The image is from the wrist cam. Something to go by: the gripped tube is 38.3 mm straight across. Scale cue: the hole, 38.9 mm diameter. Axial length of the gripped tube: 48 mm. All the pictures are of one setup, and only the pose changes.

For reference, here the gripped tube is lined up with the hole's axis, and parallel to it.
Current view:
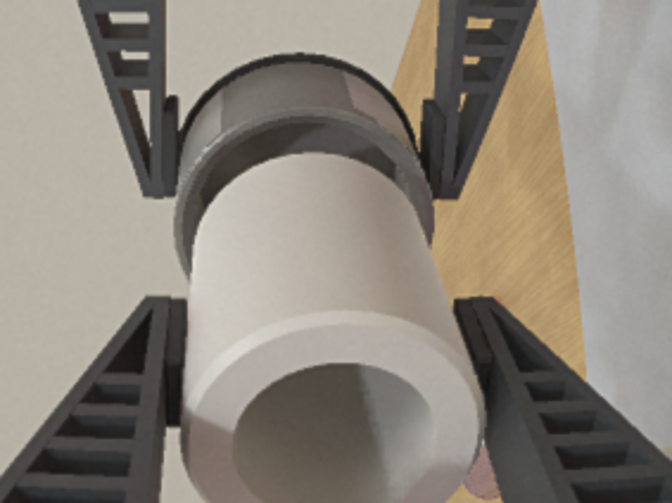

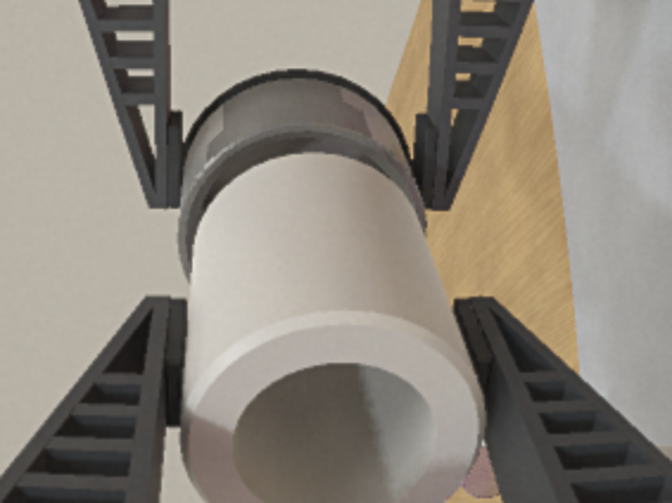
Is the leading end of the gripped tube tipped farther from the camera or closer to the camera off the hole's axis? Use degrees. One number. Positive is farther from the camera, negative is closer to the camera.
0
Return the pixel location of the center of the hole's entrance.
[303, 240]

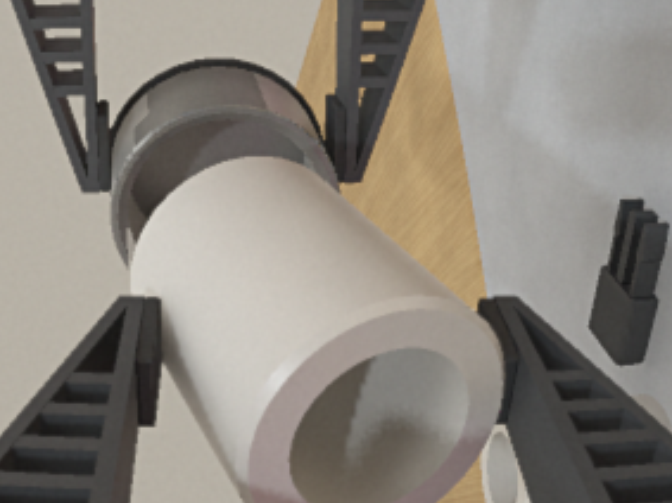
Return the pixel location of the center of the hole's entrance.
[227, 215]

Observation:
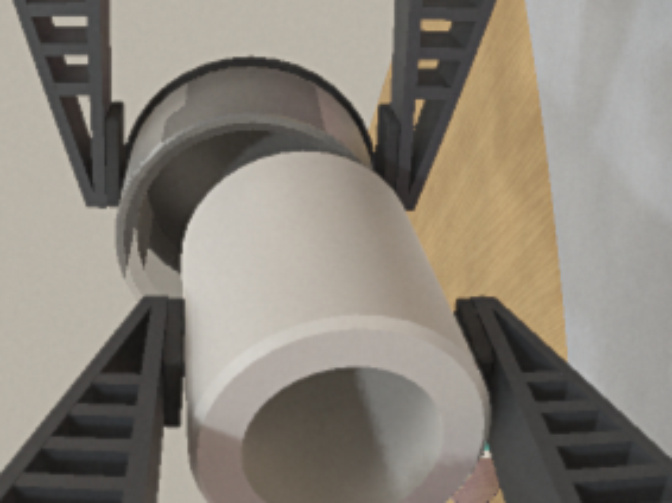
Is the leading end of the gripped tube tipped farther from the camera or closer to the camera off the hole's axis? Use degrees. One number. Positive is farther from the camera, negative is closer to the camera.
-1
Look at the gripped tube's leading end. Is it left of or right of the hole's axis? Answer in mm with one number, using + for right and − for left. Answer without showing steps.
7.5
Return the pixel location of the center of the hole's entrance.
[251, 242]

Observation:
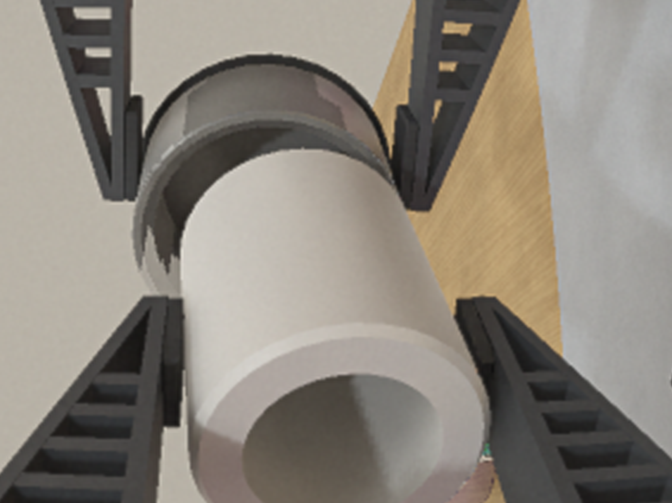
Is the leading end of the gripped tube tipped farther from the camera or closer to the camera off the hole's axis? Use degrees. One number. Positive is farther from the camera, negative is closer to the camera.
-3
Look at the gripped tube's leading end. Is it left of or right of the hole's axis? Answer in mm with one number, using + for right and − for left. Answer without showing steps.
4.4
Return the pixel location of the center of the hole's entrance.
[268, 239]

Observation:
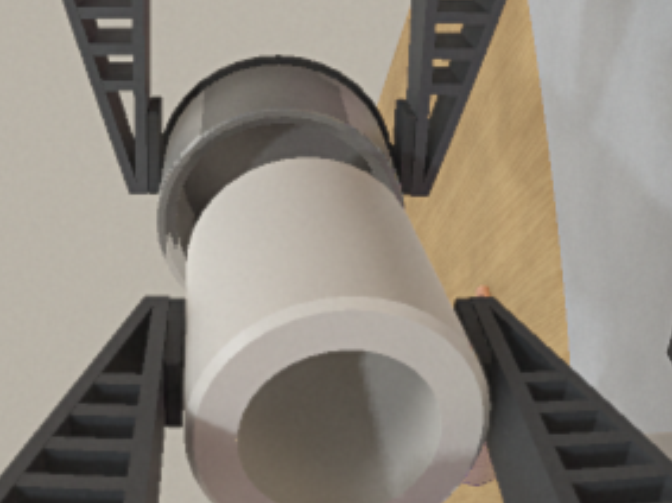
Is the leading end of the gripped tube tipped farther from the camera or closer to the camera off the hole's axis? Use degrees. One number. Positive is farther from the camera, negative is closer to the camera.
3
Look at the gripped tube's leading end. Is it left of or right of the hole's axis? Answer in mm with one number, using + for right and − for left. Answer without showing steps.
2.9
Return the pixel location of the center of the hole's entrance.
[281, 225]

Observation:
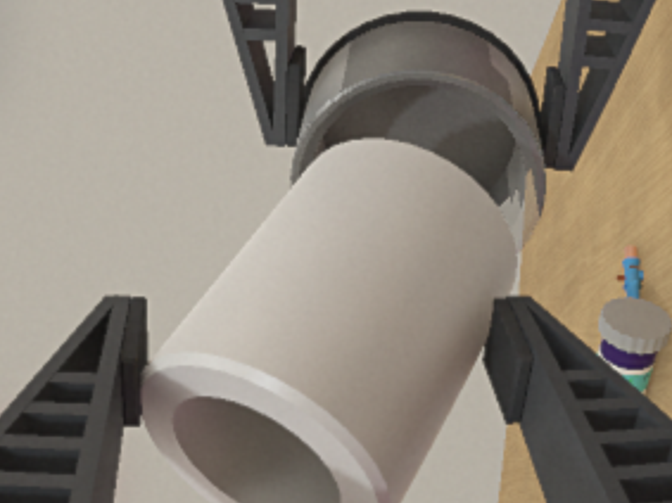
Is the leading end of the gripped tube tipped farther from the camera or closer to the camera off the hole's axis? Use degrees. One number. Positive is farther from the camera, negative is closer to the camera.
-10
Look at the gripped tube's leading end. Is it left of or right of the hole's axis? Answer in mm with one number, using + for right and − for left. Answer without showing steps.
-2.0
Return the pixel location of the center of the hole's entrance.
[418, 190]

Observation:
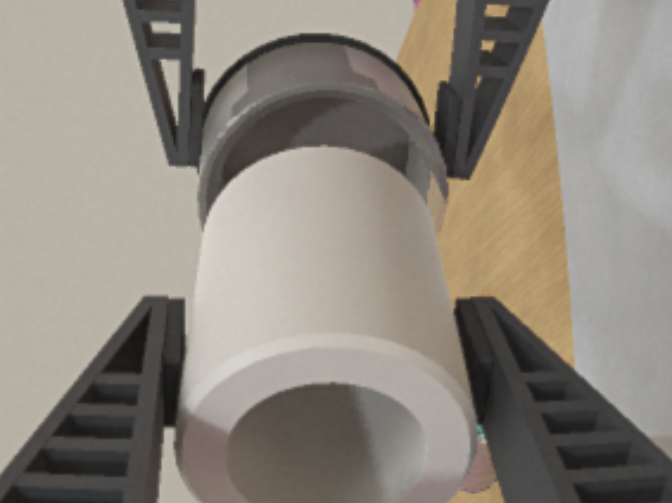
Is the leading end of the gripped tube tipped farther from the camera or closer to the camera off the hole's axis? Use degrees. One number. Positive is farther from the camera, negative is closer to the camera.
-4
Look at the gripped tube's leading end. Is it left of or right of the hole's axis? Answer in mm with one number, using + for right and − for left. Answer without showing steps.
-2.4
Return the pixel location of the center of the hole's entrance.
[324, 202]
